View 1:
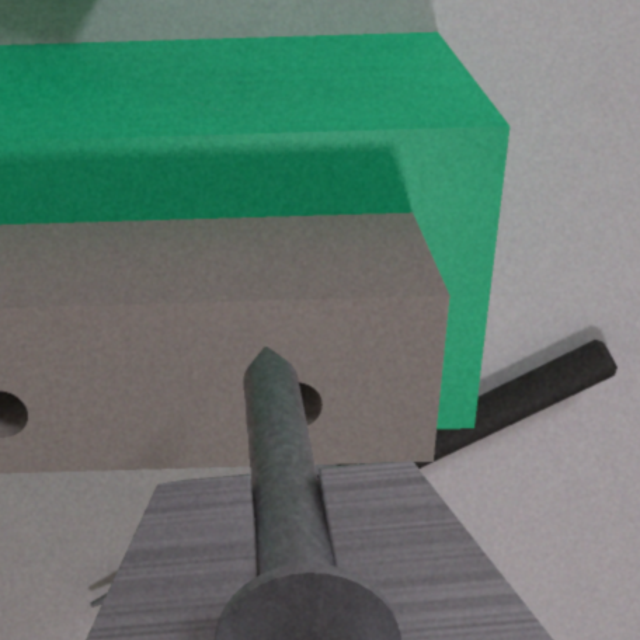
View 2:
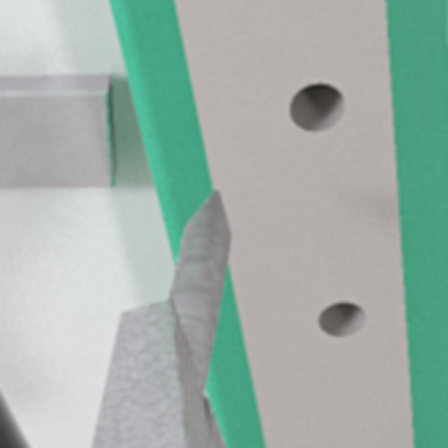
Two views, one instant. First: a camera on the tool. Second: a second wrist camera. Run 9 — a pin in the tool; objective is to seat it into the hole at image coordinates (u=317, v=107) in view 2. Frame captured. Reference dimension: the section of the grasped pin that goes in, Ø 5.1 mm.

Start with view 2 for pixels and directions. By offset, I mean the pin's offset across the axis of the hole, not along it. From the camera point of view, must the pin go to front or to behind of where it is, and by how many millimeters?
To front, 4.2 mm
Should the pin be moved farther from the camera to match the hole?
No
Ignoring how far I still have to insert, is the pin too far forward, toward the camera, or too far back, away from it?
It's too far back.
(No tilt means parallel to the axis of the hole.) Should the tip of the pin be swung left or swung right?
It should be swung left.
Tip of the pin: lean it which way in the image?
Left
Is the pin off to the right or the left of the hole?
It's off to the left.
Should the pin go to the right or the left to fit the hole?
It should go to the right.
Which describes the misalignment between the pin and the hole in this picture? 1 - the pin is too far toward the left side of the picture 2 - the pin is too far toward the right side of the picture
1
